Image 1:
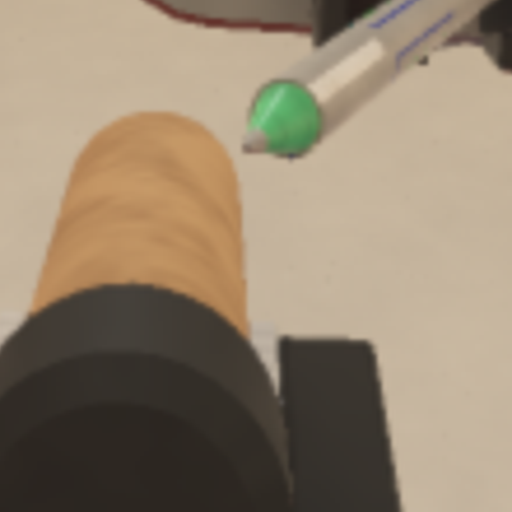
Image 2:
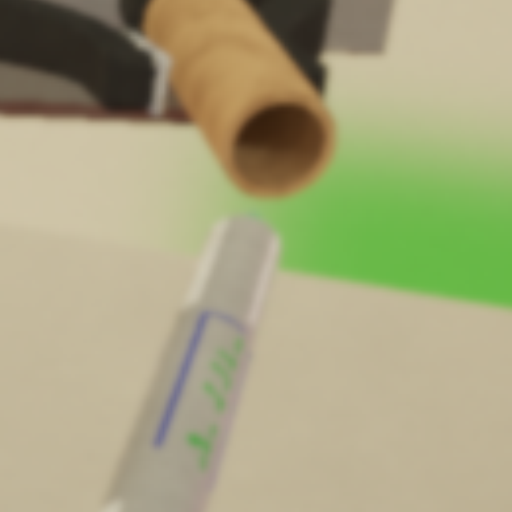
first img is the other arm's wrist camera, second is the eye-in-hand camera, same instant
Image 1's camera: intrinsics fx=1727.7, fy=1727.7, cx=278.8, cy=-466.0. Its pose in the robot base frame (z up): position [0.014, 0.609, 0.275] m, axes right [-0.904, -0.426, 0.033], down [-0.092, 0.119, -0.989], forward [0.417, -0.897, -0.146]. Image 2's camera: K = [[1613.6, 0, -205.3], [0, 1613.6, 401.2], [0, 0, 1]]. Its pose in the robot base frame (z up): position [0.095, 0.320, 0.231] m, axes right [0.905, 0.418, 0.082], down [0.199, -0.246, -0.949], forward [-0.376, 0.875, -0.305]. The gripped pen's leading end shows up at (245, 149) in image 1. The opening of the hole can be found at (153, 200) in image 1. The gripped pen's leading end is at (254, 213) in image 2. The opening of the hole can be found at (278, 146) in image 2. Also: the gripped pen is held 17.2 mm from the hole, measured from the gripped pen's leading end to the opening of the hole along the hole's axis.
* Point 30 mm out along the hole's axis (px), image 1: (164, 106)
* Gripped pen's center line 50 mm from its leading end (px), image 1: (406, 28)
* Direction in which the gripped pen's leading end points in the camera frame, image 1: [-0.34, -0.07, -0.94]
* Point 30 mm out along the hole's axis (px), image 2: (365, 272)
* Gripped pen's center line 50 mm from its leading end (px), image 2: (177, 441)
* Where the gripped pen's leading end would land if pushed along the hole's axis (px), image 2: (214, 145)
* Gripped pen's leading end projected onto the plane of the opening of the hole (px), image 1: (250, 208)
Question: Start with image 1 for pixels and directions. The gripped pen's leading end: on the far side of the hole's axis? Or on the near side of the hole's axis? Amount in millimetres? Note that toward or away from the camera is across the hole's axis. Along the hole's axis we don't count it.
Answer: Far side, 0.6 mm
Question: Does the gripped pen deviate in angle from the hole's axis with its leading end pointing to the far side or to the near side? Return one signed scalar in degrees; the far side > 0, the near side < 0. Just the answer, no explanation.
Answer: 2
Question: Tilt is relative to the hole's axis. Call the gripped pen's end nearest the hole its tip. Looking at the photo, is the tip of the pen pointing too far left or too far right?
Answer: It's pointing too far left.
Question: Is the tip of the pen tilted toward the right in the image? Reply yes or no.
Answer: no
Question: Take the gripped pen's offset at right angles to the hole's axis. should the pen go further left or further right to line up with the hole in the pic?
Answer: further left
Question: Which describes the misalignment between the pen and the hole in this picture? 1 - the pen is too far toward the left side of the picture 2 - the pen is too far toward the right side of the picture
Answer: 2
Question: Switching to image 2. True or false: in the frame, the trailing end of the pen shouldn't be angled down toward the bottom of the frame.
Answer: False
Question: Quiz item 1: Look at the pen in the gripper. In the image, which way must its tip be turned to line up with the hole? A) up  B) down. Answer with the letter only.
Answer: A
